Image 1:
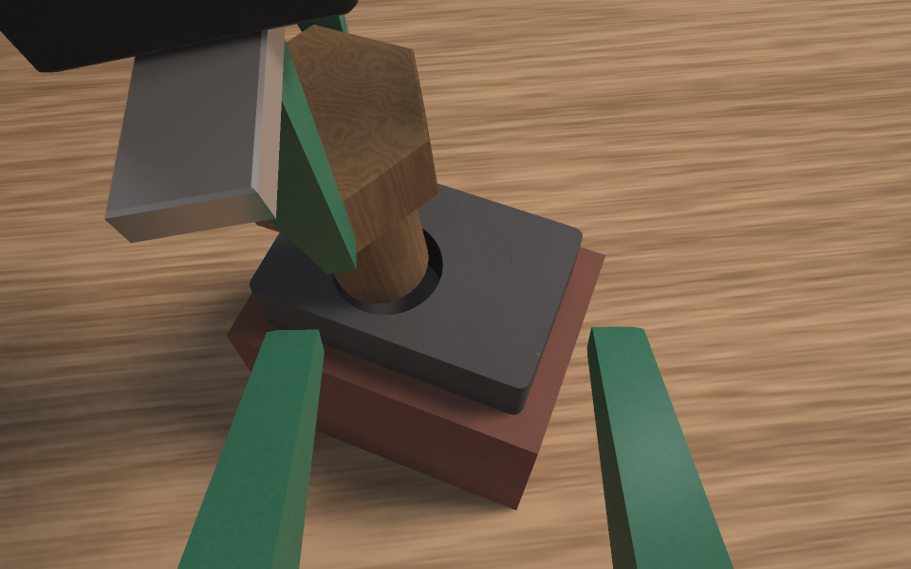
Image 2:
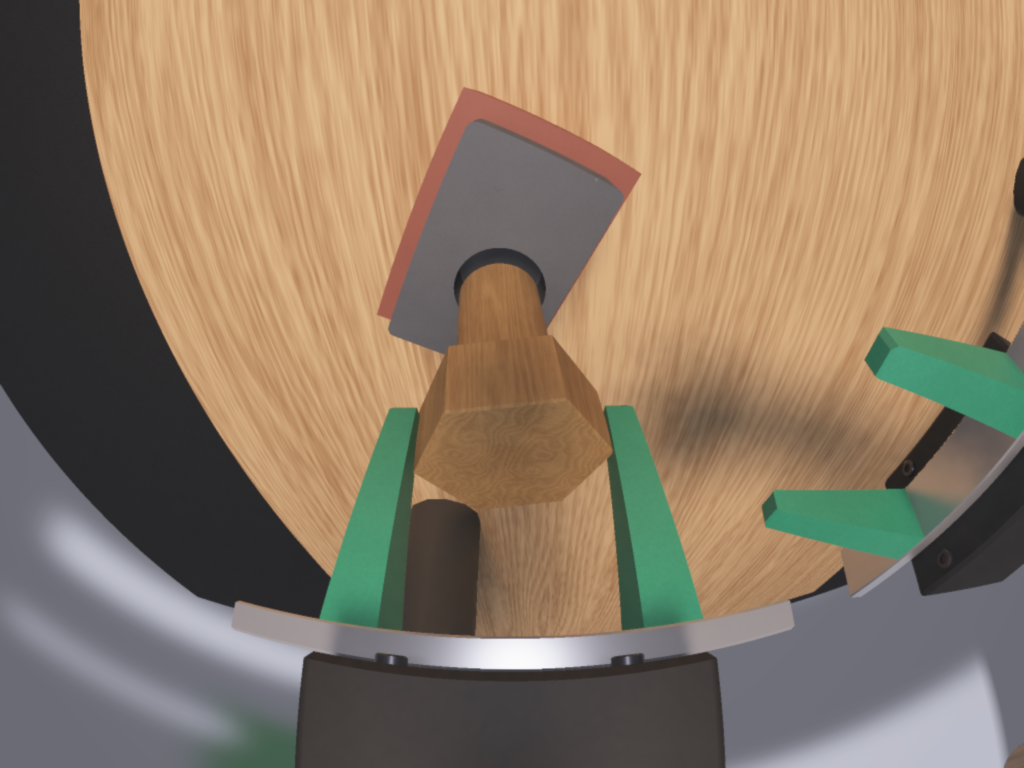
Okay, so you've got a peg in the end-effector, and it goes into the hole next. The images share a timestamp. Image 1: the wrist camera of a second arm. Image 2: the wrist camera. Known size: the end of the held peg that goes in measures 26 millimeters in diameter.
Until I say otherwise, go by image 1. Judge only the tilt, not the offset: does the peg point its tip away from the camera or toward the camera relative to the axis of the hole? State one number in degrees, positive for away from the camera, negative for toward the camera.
3.6

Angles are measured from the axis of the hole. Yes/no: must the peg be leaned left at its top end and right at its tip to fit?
no

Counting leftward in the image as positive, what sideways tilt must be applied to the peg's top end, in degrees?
-5.7°

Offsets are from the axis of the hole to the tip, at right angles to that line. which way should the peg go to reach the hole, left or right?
right

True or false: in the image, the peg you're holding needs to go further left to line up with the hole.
False
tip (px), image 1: (381, 259)
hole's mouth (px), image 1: (387, 265)
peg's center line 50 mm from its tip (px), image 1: (338, 154)
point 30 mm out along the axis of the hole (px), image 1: (377, 201)
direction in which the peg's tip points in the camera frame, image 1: [0.08, 0.41, 0.91]
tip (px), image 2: (498, 298)
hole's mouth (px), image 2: (499, 290)
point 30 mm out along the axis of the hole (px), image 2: (496, 340)
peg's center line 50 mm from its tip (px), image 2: (509, 413)
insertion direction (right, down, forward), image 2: [0.00, -0.63, 0.77]
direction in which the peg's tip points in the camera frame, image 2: [-0.07, -0.70, 0.71]
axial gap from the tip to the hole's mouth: 2.7 mm
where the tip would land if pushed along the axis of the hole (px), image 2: (499, 294)
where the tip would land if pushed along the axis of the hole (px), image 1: (381, 264)

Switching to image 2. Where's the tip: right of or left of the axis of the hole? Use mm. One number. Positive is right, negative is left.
-0.1

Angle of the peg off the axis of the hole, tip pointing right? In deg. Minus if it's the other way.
-4.6

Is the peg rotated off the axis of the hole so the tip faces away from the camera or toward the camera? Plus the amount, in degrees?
toward, 4.9°

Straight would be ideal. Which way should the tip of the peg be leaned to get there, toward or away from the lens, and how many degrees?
Away from the lens, 4.9°
